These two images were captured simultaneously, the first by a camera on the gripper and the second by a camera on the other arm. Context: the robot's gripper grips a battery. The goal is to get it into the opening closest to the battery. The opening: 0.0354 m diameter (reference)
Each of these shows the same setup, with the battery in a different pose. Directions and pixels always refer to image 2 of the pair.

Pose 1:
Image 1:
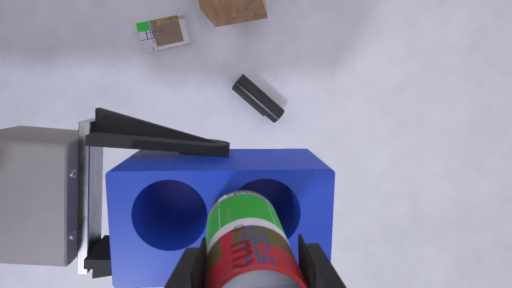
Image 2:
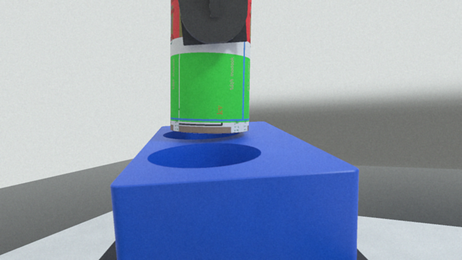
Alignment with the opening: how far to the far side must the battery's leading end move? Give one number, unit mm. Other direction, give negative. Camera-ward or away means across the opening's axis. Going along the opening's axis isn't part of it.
11
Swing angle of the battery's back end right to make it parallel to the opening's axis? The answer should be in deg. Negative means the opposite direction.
-3

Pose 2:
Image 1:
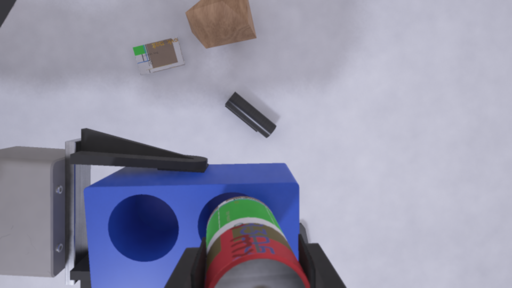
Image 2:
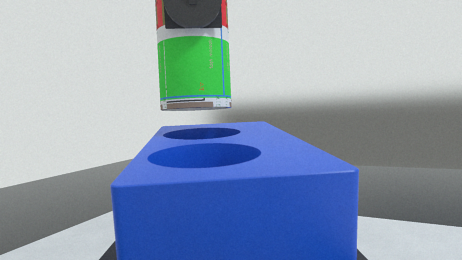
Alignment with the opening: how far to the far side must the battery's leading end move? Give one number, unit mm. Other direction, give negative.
-5
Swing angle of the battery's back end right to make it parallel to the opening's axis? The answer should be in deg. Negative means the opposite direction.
0

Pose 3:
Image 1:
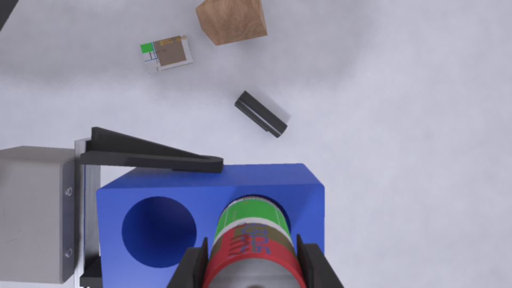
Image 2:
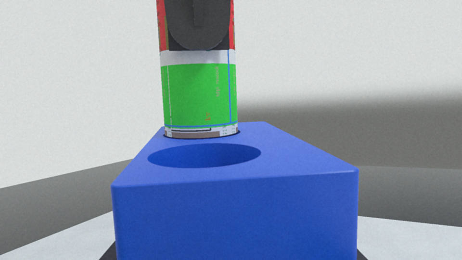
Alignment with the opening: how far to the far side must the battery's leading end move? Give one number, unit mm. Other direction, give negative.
1
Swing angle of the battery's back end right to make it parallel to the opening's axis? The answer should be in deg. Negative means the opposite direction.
0

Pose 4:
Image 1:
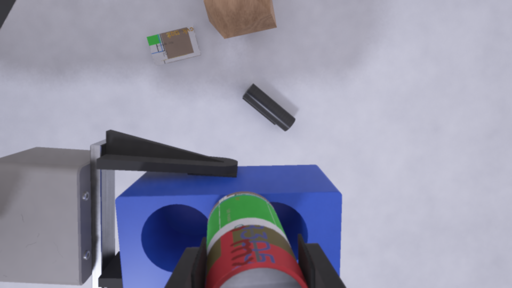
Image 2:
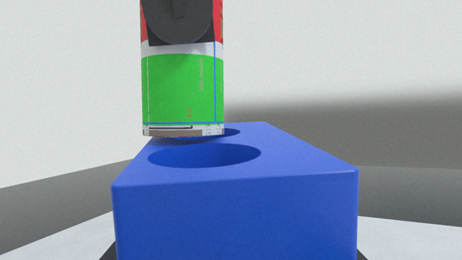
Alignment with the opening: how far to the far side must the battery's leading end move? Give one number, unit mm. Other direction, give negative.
14
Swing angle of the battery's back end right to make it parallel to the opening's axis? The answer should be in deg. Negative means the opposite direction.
-2

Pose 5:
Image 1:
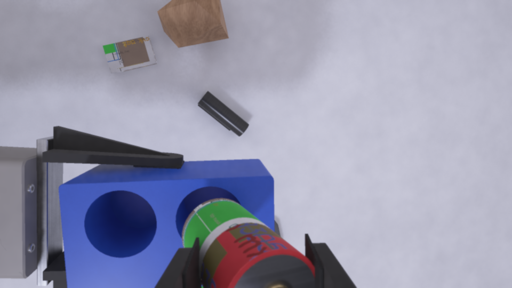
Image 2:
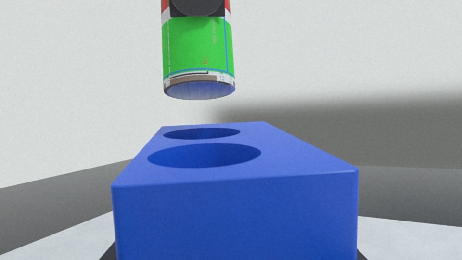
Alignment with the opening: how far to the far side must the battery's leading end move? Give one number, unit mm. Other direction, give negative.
-4
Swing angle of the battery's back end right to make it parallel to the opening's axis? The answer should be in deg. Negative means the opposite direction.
0
